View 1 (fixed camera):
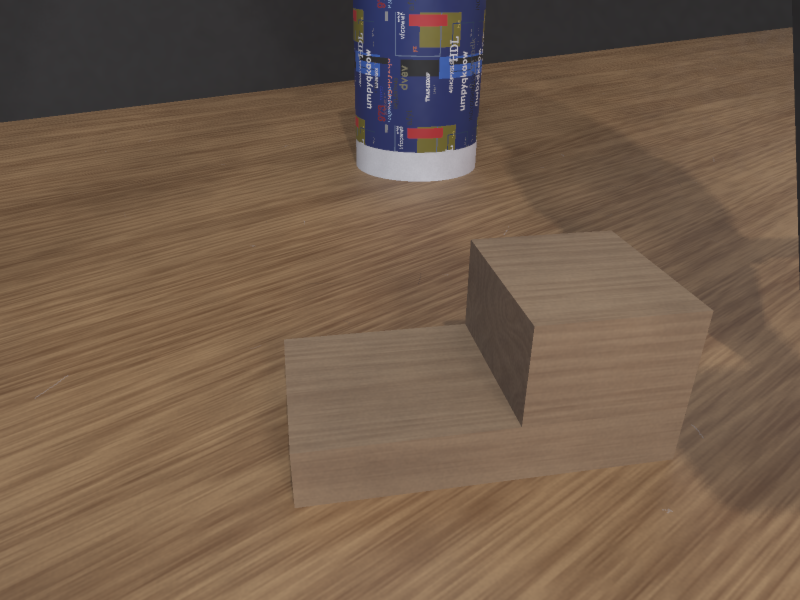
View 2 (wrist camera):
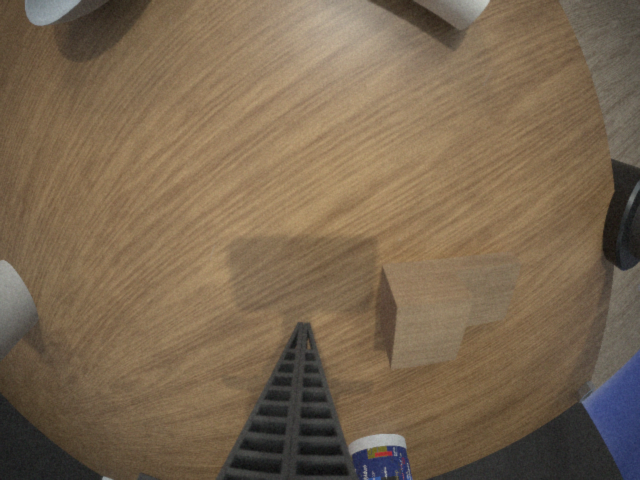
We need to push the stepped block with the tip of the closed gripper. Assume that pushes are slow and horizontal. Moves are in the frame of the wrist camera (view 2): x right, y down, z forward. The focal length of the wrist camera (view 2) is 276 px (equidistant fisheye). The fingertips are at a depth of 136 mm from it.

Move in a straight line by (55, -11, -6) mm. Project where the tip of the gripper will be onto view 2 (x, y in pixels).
(413, 305)

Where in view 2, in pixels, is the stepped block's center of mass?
(440, 305)

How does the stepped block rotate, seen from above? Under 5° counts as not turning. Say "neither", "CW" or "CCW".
CW
